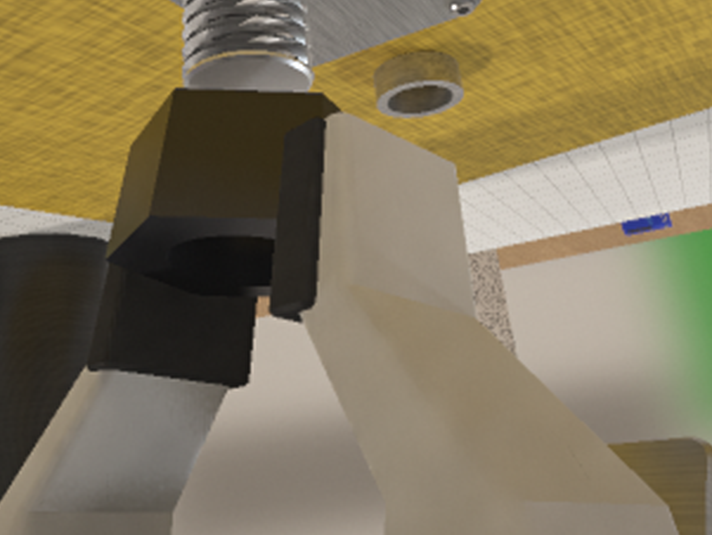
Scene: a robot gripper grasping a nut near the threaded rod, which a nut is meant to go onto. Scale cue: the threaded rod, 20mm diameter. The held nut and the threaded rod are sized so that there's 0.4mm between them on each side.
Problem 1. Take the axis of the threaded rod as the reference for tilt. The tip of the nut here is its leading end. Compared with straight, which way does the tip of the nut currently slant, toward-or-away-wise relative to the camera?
Away from the camera
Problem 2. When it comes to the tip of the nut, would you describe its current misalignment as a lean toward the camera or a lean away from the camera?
Away
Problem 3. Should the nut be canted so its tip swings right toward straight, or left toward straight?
Left
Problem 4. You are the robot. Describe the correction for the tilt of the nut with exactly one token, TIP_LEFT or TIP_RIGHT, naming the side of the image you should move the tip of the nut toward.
TIP_LEFT
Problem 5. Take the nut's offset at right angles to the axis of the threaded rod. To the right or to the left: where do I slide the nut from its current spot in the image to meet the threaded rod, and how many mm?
To the left, 1.3 mm
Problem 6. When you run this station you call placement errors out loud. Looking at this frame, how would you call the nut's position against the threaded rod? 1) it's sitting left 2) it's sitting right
2
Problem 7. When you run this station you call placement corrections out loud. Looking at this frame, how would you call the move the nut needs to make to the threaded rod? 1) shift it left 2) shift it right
1
